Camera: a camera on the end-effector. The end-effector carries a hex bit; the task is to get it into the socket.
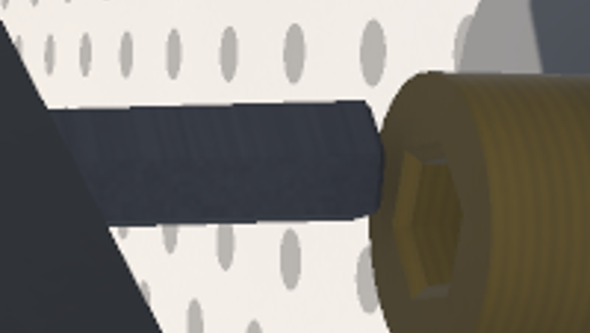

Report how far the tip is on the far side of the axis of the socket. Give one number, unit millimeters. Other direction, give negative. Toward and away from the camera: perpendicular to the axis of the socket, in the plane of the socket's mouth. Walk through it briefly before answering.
Tip at (366, 160), socket at (425, 221)
Gap along the axis ≈ 0.3 mm
Pushed straight in, it lands at (373, 160)
Its miss has a component of 52.2 px away from the camera
Scale that way ≈ 9.06 px/mm
Offset = 52.2 / 9.06 = 5.8 mm
So: 5.8
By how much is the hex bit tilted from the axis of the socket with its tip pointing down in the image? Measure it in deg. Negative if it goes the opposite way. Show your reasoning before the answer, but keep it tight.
Tip at (366, 160)
10 mm back along its center line: (143, 167)
If it were straight, that would be at (146, 155)
The difference has a component of 11.6 px down in the image
At about 22.4 px/mm, that's 11.6 / 22.4 = 0.5 mm
Its rear end leans asin(0.5 / 10) = 3° that way, so its tip points up in the image
So: -3
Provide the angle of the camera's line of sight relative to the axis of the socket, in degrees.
68°
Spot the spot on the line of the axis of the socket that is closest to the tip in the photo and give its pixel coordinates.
(418, 221)
